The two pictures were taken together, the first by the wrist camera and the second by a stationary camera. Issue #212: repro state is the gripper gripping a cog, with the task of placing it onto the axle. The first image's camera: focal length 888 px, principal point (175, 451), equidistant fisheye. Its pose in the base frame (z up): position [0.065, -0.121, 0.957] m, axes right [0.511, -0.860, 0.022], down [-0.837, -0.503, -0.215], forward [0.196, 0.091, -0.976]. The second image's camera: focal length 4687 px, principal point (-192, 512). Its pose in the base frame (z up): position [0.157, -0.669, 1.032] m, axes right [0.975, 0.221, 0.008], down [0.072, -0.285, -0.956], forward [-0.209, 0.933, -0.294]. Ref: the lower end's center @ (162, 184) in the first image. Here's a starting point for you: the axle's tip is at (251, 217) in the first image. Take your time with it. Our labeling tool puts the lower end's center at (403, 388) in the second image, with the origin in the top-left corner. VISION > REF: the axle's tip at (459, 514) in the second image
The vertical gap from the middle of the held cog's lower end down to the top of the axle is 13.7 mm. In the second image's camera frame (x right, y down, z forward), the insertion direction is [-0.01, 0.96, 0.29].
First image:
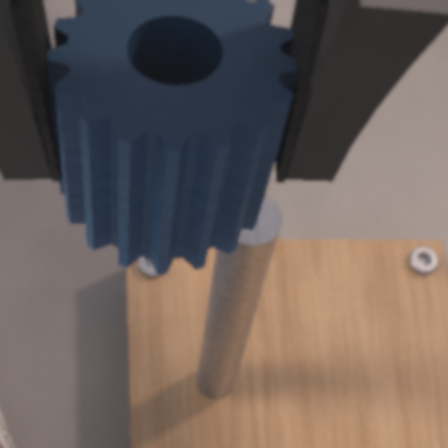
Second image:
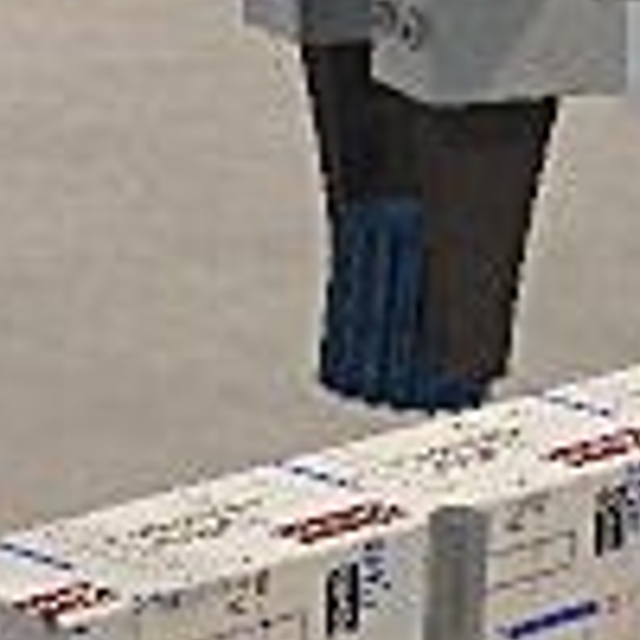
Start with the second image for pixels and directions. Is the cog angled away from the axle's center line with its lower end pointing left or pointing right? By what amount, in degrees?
Left, 4°
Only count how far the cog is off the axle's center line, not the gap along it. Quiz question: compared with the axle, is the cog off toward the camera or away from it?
Away from it
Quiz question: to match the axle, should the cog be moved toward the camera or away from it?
Toward it
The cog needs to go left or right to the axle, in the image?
Right
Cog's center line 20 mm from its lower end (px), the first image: (173, 62)
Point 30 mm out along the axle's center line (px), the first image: (283, 71)
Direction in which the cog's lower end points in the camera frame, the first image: [-0.06, 0.27, 0.96]
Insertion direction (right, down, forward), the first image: [-0.02, 0.22, 0.98]
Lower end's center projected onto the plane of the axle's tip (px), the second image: (398, 492)
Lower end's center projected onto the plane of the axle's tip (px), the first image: (161, 239)
